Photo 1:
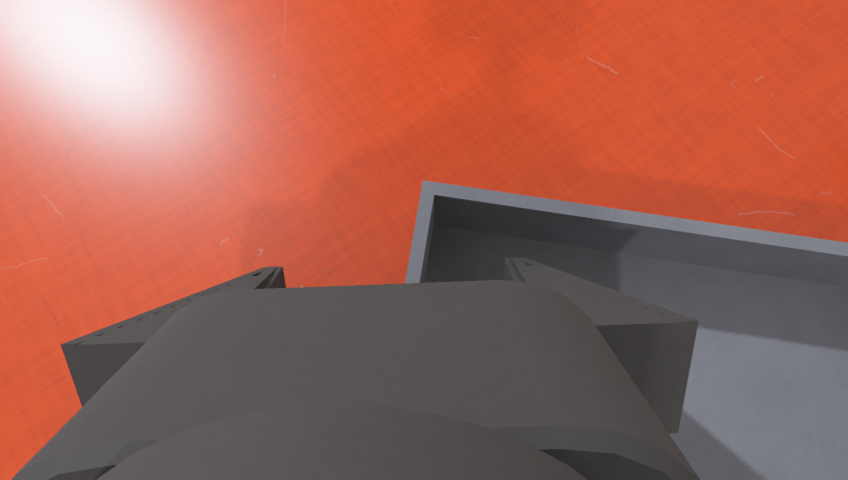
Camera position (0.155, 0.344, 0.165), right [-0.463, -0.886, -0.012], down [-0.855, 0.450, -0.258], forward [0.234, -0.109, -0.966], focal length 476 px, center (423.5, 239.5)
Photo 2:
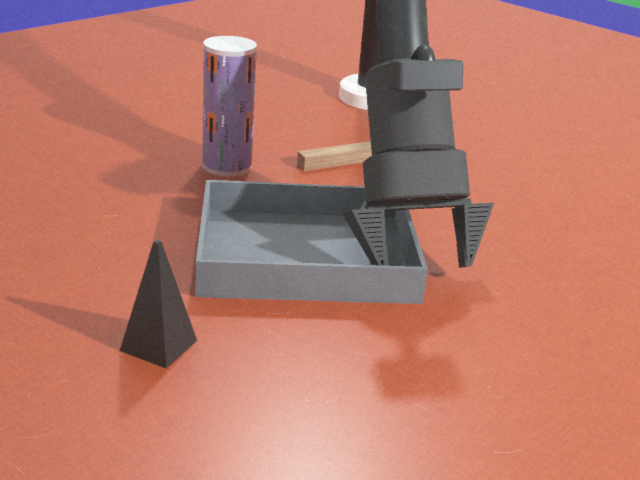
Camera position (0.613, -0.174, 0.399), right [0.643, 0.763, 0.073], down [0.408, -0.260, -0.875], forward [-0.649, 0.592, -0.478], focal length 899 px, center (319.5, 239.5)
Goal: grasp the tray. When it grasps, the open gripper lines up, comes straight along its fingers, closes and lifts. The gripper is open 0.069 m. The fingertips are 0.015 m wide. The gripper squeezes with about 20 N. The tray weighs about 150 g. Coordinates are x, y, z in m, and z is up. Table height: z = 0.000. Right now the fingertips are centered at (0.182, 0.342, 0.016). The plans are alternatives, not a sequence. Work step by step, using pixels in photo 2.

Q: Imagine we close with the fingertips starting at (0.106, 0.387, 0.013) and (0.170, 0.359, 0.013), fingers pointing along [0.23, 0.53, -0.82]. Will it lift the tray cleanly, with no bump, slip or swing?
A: Open fingertips: (399, 224) and (427, 261)
Their height above the table: 0.013 m
Way in: a finger hits the tray at (415, 245).
Answer: No.

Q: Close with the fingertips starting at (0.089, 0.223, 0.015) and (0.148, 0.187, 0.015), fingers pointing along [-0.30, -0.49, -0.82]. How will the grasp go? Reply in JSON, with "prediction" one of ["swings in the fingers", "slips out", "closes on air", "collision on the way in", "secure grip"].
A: Open fingertips: (247, 262) and (254, 307)
Their height above the table: 0.015 m
Way in: clear.
The fingers overlap it by 0.028 m from their tips.
Width at the pads: 0.005 m
Once gripped, the pads press on it head-on.
Weight: about 150 g
Center of mass: (306, 244)
The pads can hold that.
Answer: {"prediction": "secure grip"}

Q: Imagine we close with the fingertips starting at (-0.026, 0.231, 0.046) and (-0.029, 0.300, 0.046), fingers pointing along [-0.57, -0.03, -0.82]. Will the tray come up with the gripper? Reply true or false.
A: Open fingertips: (181, 178) and (241, 161)
Their height above the table: 0.046 m
Way in: clear.
Between the pads: nothing. They close 0.010 m short of it.
Answer: false

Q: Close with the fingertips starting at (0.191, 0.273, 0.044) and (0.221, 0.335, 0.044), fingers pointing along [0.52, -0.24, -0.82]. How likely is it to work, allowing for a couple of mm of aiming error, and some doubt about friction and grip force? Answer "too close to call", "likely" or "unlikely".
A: Open fingertips: (376, 269) and (457, 263)
Their height above the table: 0.044 m
Way in: clear.
Between the pads: nothing. They close 0.010 m to the side of it.
Answer: unlikely
